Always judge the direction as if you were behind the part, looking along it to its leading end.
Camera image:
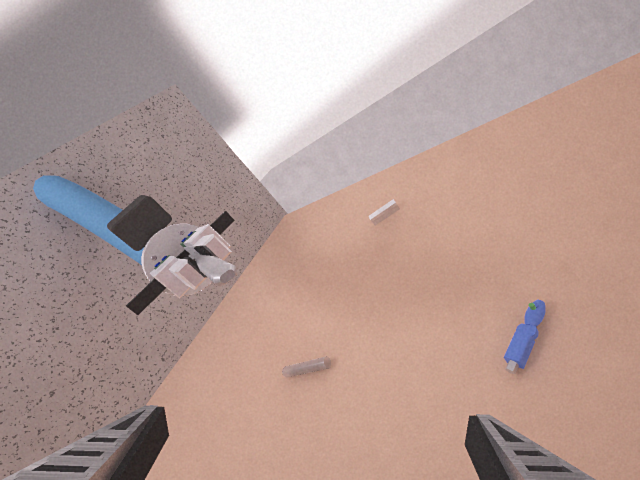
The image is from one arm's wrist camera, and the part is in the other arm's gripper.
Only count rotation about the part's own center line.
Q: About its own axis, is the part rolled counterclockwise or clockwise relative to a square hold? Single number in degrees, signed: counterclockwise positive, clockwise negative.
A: 9
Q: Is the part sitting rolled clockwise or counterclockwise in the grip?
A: Counterclockwise
